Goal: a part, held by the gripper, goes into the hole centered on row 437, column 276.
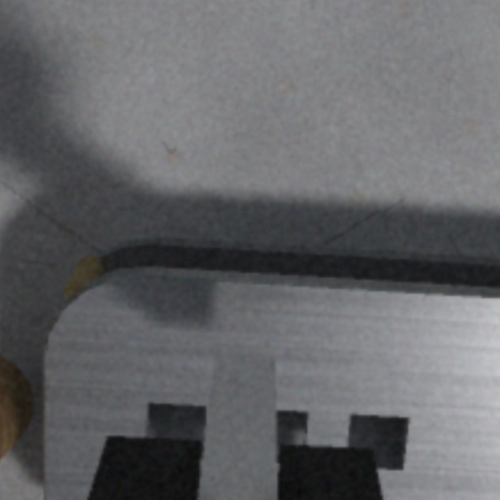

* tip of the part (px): [244, 380]
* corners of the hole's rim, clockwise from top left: [248, 408], [308, 411], [304, 465], [245, 461]
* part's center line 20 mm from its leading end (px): [241, 436]
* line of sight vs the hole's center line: 27°
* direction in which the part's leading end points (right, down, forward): [-0.01, -0.32, 0.95]
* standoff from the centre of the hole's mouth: 17.4 mm
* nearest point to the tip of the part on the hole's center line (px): [277, 484]
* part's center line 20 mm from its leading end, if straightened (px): [241, 436]
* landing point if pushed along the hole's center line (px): [246, 340]
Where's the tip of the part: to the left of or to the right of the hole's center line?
left
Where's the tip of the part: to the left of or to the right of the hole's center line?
left
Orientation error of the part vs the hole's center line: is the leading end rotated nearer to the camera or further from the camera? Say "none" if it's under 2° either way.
none
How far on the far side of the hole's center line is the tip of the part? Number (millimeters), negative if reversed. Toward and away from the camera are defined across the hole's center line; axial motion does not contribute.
-18.8
